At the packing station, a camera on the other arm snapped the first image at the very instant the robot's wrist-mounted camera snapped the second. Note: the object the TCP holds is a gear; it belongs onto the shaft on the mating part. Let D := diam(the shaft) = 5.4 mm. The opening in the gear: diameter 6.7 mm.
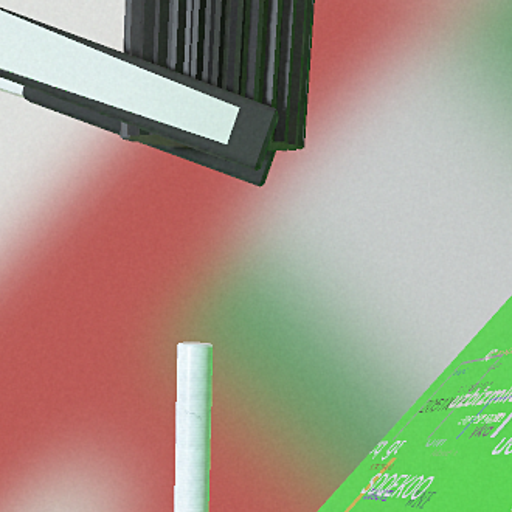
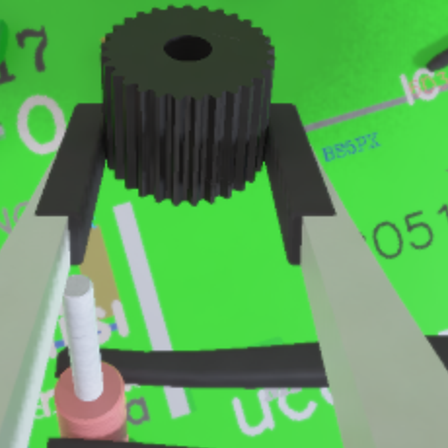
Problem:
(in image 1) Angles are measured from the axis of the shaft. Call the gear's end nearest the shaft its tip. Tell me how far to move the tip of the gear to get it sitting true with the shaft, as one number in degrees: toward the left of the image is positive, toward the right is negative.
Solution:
-1.6°
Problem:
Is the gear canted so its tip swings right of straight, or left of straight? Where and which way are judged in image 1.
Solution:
Left
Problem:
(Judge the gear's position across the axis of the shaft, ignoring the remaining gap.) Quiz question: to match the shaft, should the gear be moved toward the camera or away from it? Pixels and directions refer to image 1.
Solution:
Away from it
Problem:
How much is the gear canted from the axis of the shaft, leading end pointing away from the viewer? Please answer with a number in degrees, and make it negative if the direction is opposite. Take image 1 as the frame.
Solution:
+1.5
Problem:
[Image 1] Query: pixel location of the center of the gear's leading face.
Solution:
(212, 143)
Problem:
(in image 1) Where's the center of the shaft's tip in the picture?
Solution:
(195, 343)
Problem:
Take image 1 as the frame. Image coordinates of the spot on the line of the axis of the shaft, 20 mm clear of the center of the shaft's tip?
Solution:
(198, 209)
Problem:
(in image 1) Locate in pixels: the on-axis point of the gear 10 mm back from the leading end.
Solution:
(216, 63)
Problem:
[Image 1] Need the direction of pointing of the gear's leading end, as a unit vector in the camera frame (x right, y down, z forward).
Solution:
[-0.05, 0.97, 0.22]
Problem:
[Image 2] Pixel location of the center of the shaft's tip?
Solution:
(76, 285)
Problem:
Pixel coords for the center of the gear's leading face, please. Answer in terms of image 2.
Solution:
(184, 149)
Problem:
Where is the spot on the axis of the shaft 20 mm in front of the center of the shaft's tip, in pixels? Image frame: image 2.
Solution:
(66, 201)
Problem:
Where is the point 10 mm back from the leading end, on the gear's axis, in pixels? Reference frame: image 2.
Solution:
(186, 96)
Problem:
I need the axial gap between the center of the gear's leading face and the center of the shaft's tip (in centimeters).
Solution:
2.78
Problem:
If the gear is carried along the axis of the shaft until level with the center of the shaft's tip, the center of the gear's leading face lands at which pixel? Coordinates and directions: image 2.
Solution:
(184, 271)
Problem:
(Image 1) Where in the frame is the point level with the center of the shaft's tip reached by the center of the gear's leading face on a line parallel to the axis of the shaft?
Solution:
(207, 354)
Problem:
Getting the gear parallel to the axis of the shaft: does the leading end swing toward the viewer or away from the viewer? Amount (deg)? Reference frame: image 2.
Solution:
1.6° away
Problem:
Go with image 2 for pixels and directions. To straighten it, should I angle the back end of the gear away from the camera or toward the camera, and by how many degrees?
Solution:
Toward the camera, 1.6 degrees
